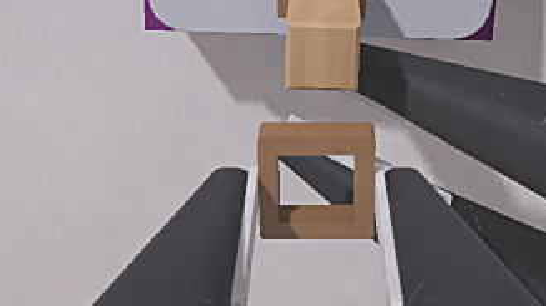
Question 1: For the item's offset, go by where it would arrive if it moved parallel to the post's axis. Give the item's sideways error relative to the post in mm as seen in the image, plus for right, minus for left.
-1 mm
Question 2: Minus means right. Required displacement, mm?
-1 mm
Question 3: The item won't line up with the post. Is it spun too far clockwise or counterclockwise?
It's spun 2° too far counterclockwise.
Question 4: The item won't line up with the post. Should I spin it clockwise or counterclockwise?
Spin it 2° clockwise.
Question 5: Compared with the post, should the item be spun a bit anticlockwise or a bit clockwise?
clockwise
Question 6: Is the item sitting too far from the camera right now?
Yes
